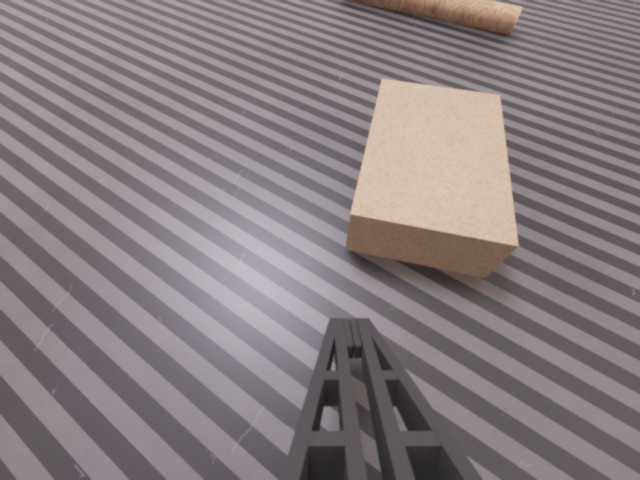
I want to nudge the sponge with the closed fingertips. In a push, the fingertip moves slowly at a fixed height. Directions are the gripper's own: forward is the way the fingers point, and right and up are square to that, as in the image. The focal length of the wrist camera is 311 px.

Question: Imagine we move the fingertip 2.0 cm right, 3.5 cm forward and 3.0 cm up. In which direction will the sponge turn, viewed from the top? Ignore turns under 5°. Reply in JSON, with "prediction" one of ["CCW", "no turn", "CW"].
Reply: {"prediction": "no turn"}

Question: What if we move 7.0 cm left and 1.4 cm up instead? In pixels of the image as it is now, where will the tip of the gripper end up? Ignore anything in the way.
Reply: (122, 283)

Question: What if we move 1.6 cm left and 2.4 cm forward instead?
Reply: (304, 290)

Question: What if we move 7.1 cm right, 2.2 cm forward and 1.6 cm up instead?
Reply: (533, 253)

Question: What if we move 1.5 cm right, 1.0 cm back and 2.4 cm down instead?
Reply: (398, 409)
